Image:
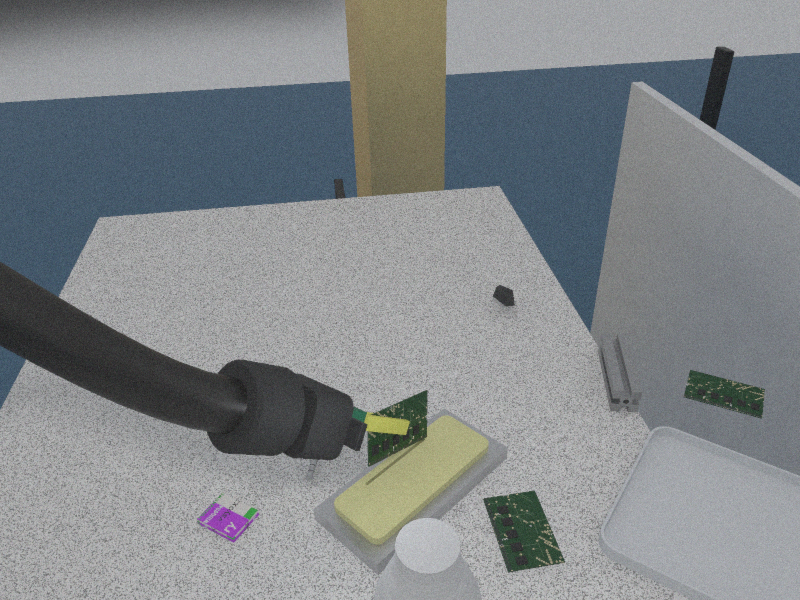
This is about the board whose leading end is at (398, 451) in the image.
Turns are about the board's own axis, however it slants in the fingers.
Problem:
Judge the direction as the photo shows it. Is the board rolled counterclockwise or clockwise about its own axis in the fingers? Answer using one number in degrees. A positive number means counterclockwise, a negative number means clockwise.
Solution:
0
